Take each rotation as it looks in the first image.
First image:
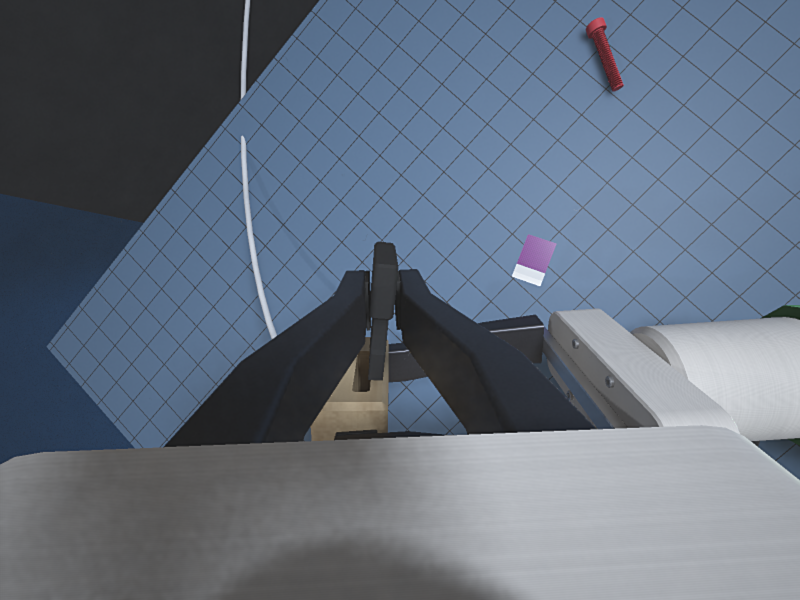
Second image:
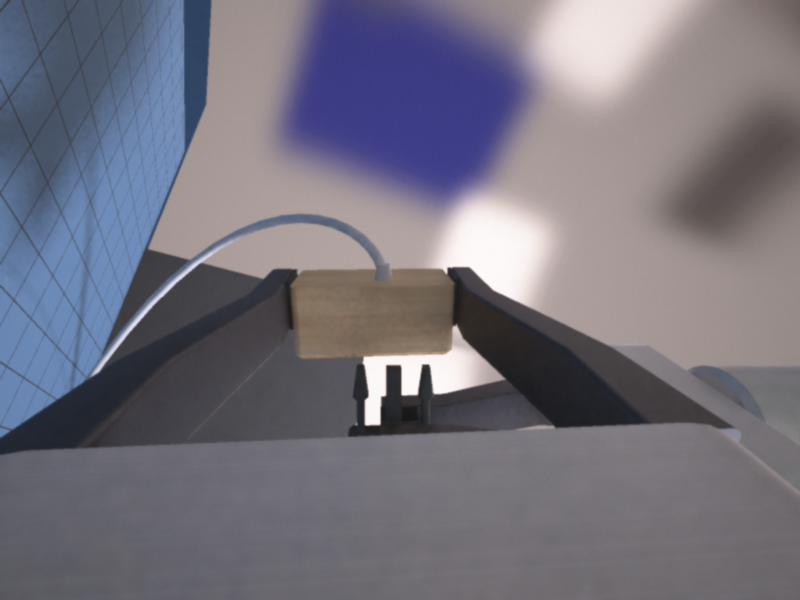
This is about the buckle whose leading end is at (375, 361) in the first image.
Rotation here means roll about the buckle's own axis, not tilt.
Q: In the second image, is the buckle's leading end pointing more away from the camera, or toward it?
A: Toward
